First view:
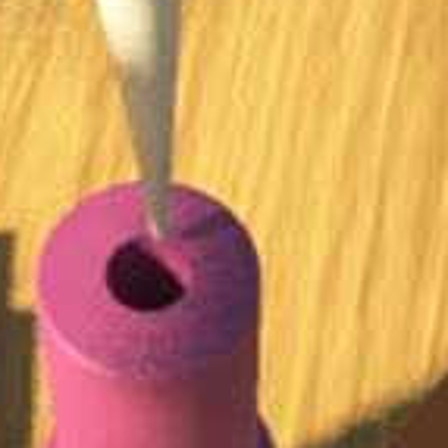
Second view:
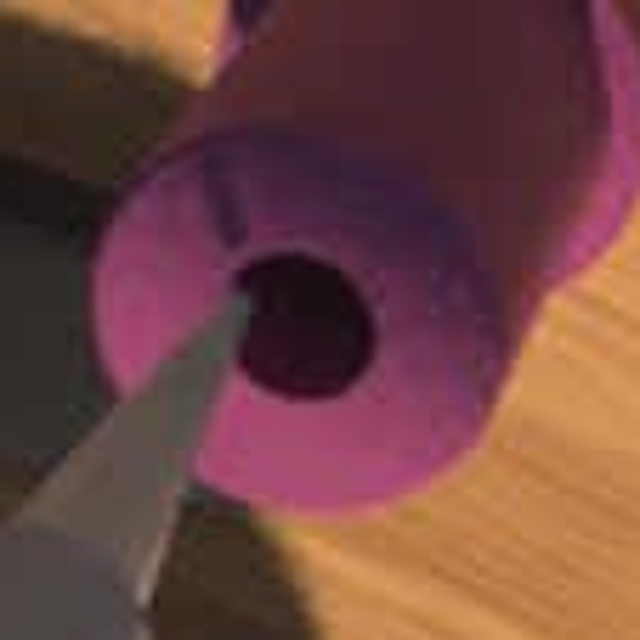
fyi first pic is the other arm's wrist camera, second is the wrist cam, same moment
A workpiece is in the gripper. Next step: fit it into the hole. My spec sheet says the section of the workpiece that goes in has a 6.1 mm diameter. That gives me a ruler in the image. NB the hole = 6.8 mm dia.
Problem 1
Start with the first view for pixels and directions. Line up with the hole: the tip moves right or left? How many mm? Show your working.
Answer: Tip at [160, 234], hole at [148, 273]
Gap along the axis ≈ 1.8 mm
Pushed straight in, it lands at [160, 246]
Its miss has a component of 14.0 px right
Scale that way ≈ 12.82 px/mm
Offset = 14.0 / 12.82 = 1.1 mm
Answer: left, 1.1 mm

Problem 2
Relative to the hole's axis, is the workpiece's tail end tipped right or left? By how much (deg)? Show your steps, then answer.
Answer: Tip at [160, 234]
20 mm back along its center line: [147, 80]
If it were straight, that would be at [152, 79]
The difference has a component of 4.9 px left
At about 14.3 px/mm, that's 4.9 / 14.3 = 0.3 mm
Its tail end leans asin(0.3 / 20) = 1° that way, so its tip points right
Answer: left, 1 deg

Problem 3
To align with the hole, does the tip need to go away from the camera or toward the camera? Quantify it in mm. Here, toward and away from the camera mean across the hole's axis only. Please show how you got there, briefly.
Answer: The first view: tip at [160, 234], hole at [148, 273]
The second view: tip at [238, 302], hole at [297, 328]
Let g be the gap along the axis, d the offset away from the first view's camera, and s the offset to the right in the first view
s ≈ 1.1 mm
In the first view it looks 2.9 mm out along the axis: 0.51 g + 0.86 d - 0.01 s = 2.9
In the second view it looks -2.5 mm across the axis (right is positive): -0.94 d - 0.33 s = -2.5
Solving: g = 1.9 mm, d = 2.3 mm
Answer: toward, 2.3 mm
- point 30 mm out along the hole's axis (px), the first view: [133, 32]
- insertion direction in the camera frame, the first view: [0.03, 0.73, 0.69]
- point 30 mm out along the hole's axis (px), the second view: [133, 592]
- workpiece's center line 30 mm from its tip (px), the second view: [65, 581]
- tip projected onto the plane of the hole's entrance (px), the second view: [246, 289]

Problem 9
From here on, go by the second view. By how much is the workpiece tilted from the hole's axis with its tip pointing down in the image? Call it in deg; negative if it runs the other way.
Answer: -1

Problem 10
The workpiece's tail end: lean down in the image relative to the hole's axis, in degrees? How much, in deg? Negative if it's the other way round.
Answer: +1

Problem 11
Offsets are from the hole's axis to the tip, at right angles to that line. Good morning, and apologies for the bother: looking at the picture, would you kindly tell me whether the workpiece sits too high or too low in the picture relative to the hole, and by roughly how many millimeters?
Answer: Too high, by 1.8 mm

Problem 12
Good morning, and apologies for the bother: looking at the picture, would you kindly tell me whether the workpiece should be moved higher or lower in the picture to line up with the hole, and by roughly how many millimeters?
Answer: Lower, by 1.8 mm
